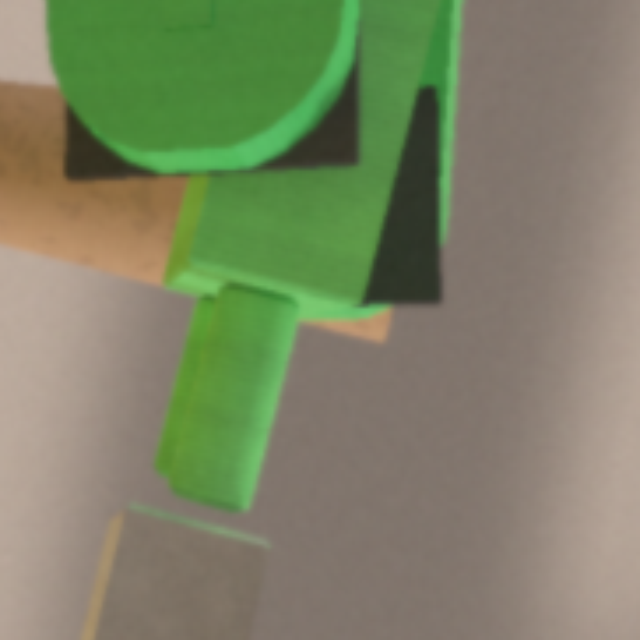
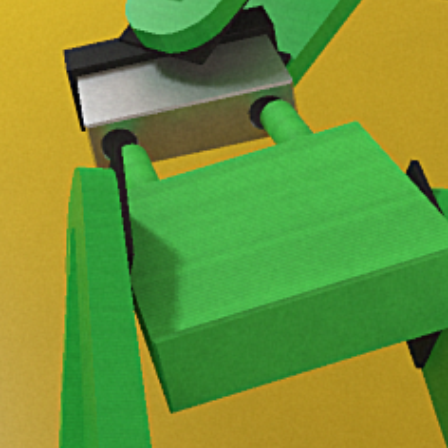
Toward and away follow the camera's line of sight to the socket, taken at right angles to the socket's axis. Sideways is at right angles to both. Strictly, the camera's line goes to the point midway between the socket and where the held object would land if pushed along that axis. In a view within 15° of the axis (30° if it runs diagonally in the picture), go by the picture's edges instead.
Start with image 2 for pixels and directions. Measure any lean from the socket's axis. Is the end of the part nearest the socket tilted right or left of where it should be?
left

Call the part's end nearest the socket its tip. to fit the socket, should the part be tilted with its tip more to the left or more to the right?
right

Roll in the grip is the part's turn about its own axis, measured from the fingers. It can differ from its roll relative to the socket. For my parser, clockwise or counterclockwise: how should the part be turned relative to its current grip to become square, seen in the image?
clockwise

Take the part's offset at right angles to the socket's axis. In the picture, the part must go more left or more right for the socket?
More left

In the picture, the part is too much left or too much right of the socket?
Too much right

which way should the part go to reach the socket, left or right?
left
